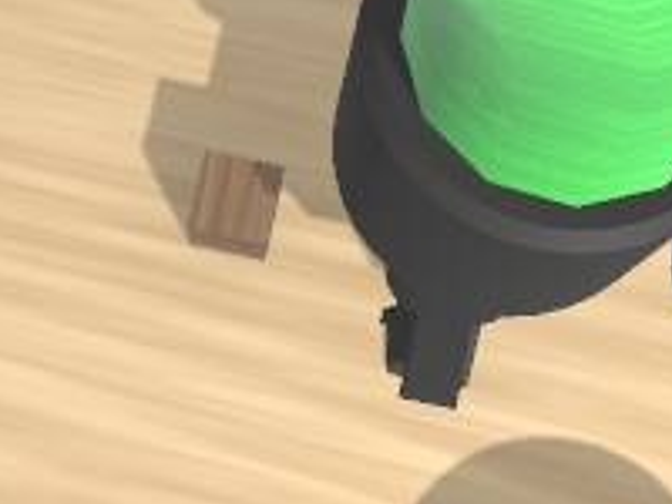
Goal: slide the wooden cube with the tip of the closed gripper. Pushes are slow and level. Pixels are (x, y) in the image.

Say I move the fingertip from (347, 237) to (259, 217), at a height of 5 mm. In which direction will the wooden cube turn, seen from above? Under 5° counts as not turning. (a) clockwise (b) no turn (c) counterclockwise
b
